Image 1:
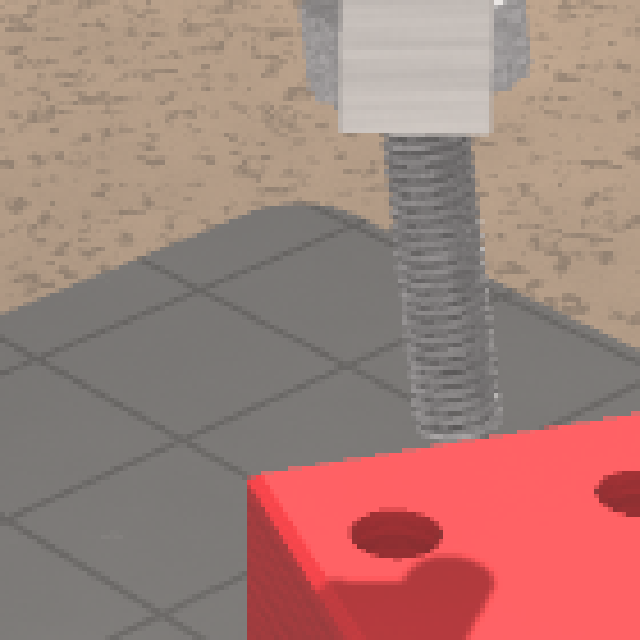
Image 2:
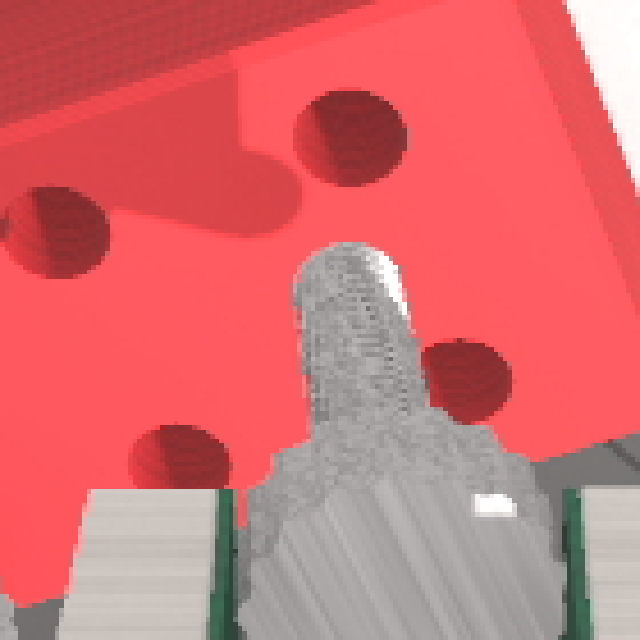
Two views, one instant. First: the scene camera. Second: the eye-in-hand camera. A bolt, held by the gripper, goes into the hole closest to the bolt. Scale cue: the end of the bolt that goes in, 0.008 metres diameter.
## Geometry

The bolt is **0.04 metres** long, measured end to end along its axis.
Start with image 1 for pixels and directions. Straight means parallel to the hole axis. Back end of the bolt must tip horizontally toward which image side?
Right
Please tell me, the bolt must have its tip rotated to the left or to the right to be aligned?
To the left.
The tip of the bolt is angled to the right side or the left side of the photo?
It is angled to the right side.
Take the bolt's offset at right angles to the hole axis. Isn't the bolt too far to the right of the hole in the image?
Yes
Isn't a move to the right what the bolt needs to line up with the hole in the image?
No
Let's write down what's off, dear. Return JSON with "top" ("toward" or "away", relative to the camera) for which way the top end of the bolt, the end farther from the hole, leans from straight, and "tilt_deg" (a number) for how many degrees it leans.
{"top": "away", "tilt_deg": 6}
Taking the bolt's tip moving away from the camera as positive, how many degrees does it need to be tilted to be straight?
6°
